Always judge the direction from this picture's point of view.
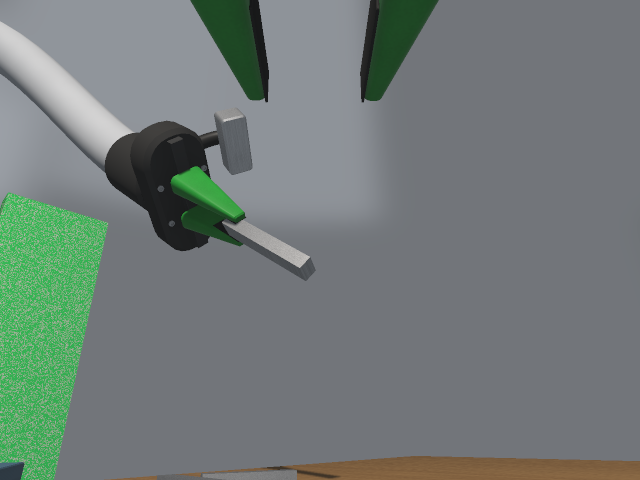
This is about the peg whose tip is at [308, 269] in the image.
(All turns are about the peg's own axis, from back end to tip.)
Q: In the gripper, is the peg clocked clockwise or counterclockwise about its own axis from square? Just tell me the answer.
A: counterclockwise
